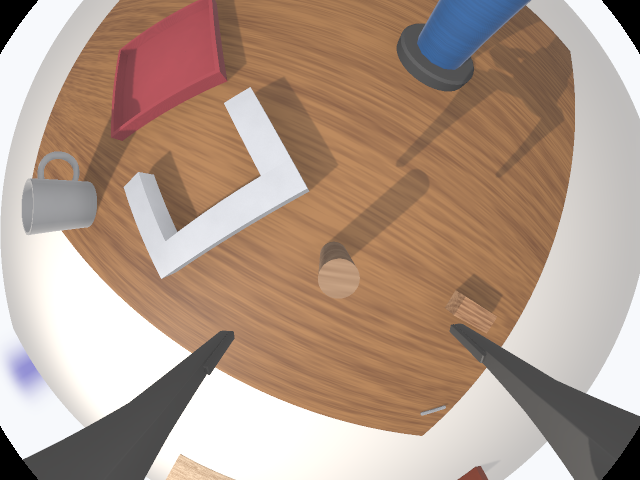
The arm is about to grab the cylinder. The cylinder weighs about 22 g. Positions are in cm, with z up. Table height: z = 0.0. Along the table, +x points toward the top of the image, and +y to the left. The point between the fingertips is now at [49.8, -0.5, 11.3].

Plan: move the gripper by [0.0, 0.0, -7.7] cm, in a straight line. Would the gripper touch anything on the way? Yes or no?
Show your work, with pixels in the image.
Path of the gripper's tip: [346, 338] to [337, 286]
Height above the table: 11.3 cm to 3.6 cm
Nothing is in the way.
Answer: No
